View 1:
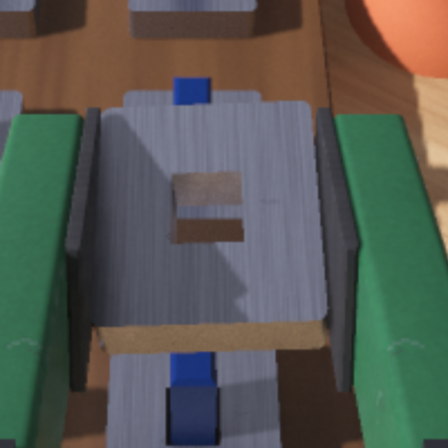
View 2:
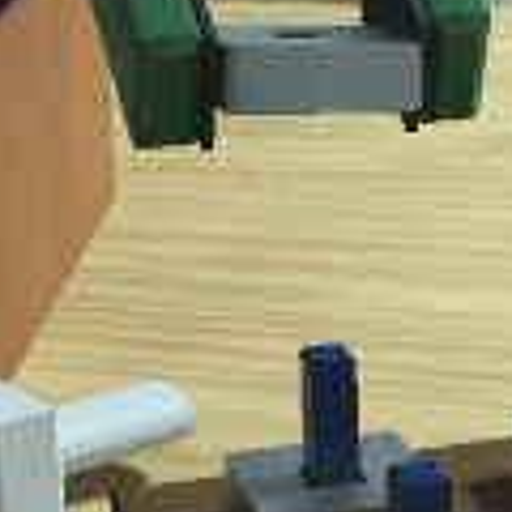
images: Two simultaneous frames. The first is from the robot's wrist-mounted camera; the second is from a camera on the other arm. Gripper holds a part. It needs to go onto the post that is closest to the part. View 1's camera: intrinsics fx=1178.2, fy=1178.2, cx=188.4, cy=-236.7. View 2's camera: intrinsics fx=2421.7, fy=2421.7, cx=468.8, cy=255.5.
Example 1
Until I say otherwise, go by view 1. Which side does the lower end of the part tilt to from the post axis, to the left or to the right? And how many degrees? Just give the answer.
4.0° right
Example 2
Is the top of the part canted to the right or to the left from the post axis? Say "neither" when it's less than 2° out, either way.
left
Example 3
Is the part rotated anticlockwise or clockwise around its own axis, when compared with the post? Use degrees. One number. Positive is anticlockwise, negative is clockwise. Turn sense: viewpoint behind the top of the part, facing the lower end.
0.0
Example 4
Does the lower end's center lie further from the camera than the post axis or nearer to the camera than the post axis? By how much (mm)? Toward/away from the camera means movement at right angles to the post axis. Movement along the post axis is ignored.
1.1 mm nearer
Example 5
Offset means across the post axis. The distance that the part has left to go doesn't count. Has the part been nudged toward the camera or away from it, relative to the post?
Toward it
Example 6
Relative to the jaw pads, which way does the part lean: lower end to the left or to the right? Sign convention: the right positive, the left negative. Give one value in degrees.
4.2
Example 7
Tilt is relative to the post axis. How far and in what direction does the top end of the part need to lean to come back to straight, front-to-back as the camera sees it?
6.4° away from the camera
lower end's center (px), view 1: [211, 239]
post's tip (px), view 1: [193, 360]
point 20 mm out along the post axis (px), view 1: [193, 289]
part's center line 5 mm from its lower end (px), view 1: [208, 221]
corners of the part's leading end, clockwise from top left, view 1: [109, 142], [310, 135], [327, 349], [100, 355]
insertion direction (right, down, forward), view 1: [0.00, 0.77, 0.63]
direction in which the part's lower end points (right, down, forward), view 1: [0.07, 0.70, 0.71]
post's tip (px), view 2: [327, 349]
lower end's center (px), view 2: [301, 102]
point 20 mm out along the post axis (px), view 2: [322, 208]
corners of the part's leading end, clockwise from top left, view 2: [187, 92], [369, 89], [421, 112], [226, 116]
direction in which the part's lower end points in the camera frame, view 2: [-0.02, 0.98, 0.18]
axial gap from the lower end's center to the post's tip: 34.5 mm
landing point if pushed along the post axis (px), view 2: [310, 348]
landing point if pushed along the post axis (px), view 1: [208, 368]
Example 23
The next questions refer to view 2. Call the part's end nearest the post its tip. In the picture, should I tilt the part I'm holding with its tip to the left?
No
